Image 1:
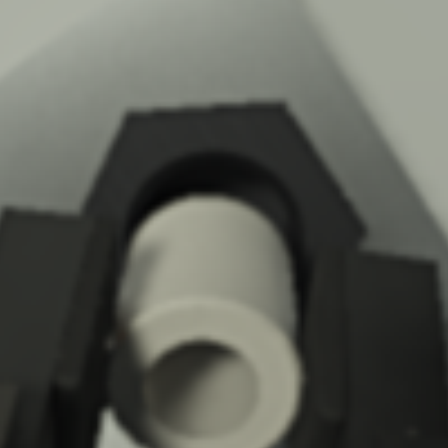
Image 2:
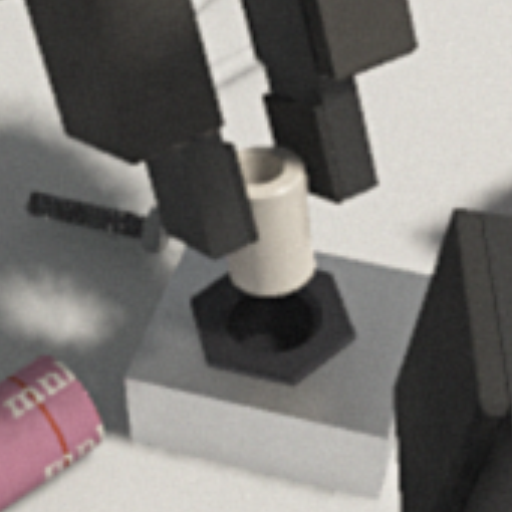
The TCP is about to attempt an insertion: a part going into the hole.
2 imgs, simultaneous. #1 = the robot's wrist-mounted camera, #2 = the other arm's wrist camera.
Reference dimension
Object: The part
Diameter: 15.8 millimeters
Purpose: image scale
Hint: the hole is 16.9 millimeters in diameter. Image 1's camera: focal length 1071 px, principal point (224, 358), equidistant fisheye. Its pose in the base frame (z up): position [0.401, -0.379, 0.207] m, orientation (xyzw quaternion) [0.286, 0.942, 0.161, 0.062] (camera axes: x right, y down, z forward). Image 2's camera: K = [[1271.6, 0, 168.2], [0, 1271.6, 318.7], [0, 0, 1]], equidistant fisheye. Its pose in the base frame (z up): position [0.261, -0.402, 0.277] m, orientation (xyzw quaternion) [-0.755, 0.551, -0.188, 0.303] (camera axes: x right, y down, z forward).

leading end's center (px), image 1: (208, 274)
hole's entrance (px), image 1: (214, 240)
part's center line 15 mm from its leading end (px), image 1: (204, 346)
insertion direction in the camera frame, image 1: [0.03, -0.34, 0.94]
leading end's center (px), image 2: (271, 267)
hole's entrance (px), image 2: (272, 314)
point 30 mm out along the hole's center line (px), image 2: (273, 201)
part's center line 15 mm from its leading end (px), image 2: (263, 203)
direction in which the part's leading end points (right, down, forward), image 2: [0.15, 0.74, 0.66]
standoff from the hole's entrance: 12.9 mm
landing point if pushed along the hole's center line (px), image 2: (271, 313)
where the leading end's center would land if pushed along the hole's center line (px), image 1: (213, 243)

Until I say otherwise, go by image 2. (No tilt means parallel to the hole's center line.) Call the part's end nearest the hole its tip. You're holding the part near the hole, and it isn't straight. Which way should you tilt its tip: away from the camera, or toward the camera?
away

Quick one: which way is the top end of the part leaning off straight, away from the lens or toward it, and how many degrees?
Away from the lens, 6°

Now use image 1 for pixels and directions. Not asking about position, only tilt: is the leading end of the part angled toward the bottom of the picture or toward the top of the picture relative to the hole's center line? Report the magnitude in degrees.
up, 9°
